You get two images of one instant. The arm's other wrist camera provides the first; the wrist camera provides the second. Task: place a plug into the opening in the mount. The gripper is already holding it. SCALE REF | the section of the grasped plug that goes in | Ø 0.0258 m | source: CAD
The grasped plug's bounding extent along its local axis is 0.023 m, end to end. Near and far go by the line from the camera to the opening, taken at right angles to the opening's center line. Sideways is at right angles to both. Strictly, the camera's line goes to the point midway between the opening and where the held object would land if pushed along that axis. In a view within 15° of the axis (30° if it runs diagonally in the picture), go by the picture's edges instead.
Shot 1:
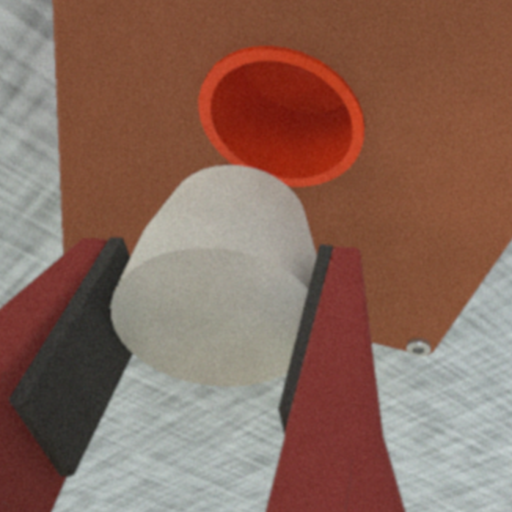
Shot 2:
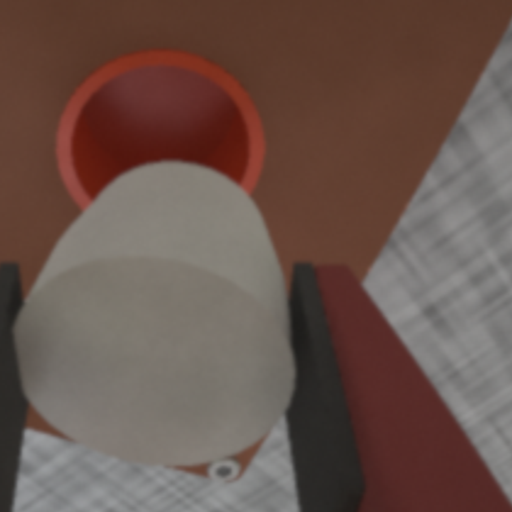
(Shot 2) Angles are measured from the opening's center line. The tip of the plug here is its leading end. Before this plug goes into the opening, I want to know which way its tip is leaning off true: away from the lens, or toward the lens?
Toward the lens
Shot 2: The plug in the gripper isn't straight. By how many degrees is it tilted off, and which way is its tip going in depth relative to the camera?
5°, tip toward the camera
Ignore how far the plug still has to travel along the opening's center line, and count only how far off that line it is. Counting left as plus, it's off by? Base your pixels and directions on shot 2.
-1.8 mm
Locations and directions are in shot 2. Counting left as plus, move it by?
1.8 mm
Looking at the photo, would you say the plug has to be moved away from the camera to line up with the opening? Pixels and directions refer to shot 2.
No
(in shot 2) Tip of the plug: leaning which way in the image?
Right
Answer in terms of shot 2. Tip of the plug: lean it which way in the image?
Left
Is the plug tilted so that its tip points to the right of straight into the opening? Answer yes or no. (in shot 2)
yes
